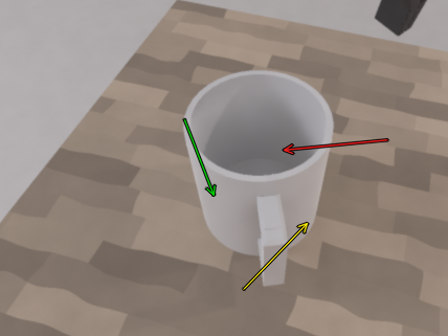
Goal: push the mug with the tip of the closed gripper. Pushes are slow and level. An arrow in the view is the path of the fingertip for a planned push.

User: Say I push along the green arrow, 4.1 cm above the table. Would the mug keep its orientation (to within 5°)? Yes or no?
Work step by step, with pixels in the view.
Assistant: The push goes from (184, 119) to (213, 194).
In the view, it goes mostly down.
The center of mass is at (260, 180).
The push's line passes left of the center of mass.
Pushing down, left of the center of mass, turns it counterclockwise.
Answer: No
